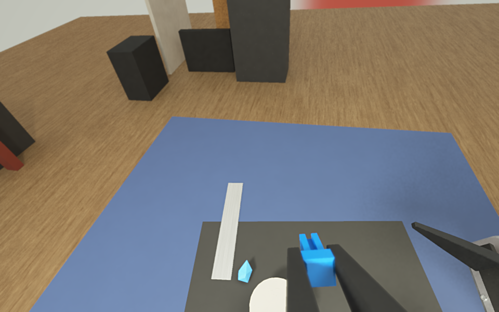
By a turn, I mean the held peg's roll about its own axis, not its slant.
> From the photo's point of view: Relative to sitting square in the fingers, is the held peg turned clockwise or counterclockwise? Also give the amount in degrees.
0°

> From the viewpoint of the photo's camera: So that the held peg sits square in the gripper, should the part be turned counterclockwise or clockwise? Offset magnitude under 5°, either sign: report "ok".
ok
